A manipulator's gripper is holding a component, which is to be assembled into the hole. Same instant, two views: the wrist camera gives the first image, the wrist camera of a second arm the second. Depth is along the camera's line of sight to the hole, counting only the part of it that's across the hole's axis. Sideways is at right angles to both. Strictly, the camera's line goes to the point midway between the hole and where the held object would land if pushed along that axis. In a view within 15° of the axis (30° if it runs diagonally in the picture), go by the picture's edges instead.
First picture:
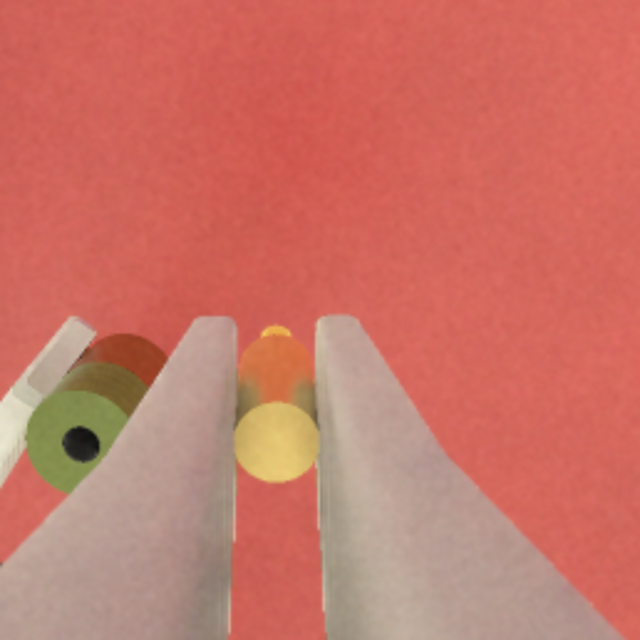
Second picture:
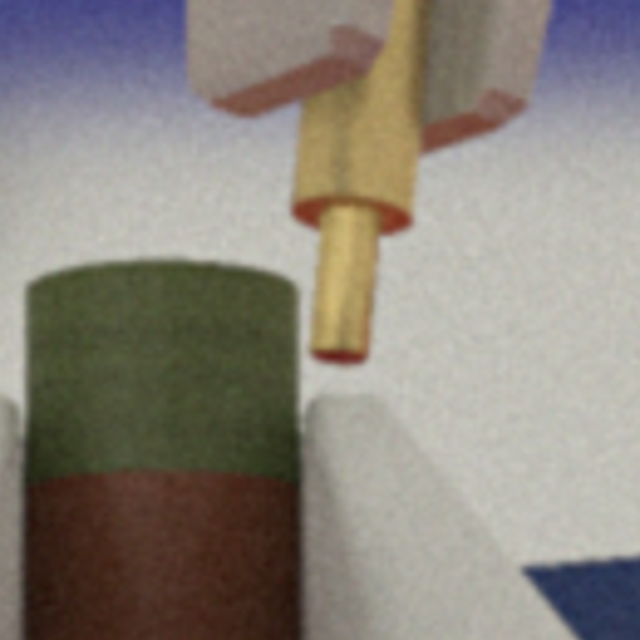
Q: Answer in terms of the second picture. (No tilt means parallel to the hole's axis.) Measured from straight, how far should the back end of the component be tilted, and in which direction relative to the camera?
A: 4°, toward the camera

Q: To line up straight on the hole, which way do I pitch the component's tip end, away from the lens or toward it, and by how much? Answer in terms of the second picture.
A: Away from the lens, 4°

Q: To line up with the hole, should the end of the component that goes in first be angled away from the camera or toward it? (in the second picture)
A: away

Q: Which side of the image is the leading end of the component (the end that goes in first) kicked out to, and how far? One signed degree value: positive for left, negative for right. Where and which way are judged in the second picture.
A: 6°

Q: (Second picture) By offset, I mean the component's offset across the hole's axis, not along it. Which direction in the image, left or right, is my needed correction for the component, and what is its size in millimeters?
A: Left, 11 mm

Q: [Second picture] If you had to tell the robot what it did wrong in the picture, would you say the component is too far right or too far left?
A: I'd say it's too far right.

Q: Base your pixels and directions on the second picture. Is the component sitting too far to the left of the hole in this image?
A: No

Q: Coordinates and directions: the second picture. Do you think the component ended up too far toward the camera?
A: No

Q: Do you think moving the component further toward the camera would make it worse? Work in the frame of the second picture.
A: No
